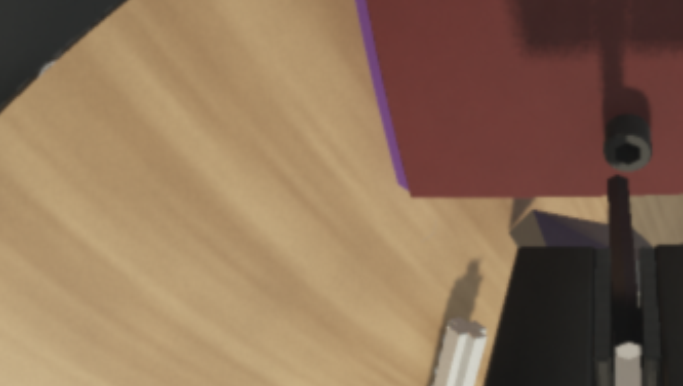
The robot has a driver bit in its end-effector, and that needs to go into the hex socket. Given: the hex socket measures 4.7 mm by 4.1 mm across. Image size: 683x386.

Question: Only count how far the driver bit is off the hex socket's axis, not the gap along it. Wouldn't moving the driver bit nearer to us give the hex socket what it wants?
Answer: Yes
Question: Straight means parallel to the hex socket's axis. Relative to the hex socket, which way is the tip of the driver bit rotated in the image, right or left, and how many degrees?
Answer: Left, 2 degrees
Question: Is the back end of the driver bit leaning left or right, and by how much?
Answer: Right, 2°
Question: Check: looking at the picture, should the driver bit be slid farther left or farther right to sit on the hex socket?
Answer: Farther right
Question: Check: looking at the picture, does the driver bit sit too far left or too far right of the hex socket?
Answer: Too far left
